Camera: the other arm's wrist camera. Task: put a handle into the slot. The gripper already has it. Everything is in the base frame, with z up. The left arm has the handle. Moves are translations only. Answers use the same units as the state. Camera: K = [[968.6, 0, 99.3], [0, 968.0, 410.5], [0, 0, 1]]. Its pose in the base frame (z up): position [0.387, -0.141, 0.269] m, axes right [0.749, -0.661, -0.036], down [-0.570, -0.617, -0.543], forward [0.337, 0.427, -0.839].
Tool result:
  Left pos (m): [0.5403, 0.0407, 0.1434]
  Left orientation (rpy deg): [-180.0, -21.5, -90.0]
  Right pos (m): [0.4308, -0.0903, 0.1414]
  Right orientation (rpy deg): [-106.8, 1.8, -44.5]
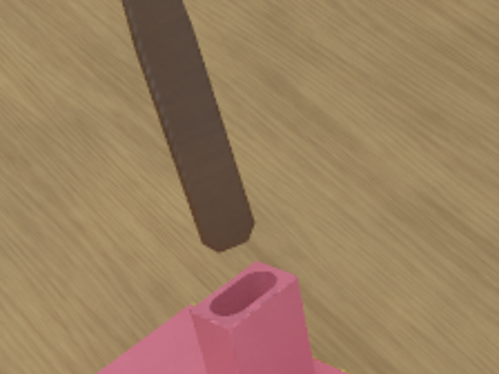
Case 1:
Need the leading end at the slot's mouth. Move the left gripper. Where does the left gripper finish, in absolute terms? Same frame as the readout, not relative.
[0.5355, 0.0310, 0.1356]
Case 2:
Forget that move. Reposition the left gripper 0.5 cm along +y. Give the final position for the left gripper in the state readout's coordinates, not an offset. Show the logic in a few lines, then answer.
Now at [0.5403, 0.0407, 0.1434]
Move by [0.0000, 0.0050, 0.0000]
x: 0.5403 + 0.0000 = 0.5403
y: 0.0407 + 0.0050 = 0.0457
z: 0.1434 + 0.0000 = 0.1434
=> [0.5403, 0.0457, 0.1434]
